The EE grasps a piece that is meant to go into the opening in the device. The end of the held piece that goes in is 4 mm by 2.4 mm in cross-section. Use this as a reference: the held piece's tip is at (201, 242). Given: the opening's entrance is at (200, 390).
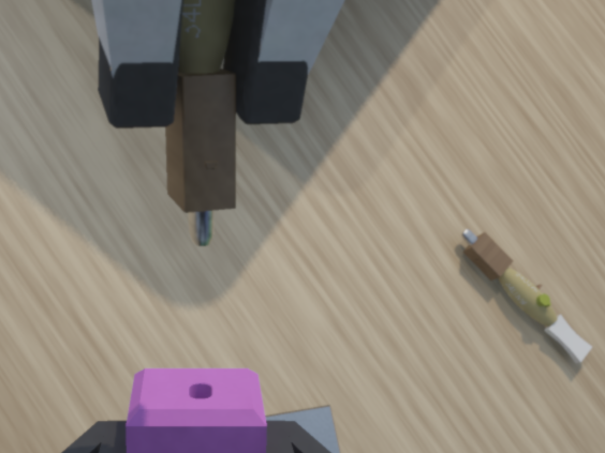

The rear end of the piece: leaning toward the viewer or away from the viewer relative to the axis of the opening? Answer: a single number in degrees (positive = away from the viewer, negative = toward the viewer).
-2

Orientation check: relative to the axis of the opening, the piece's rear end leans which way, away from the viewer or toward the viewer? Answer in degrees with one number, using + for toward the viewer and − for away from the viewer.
2

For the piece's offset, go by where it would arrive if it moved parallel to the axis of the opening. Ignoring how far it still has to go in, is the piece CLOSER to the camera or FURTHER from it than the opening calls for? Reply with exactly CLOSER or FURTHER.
CLOSER

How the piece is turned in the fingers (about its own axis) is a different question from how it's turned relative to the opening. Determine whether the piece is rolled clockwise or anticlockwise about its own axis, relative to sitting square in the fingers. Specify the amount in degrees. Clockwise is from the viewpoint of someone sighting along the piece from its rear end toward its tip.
0°

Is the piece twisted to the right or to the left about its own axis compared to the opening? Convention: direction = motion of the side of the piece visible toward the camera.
Right

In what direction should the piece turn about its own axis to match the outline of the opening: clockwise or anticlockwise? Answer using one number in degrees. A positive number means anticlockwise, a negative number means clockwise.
-15

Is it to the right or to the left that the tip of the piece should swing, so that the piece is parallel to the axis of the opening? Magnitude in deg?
Left, 1°

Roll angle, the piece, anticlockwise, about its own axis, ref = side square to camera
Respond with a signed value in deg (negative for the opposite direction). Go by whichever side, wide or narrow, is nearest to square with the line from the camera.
15
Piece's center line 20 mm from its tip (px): (198, 56)
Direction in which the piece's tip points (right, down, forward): [0.02, 0.94, 0.33]
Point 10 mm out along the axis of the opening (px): (200, 314)
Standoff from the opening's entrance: 20.4 mm
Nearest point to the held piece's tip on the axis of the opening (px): (200, 231)
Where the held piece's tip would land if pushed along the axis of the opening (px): (200, 408)
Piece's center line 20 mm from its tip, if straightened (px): (201, 56)
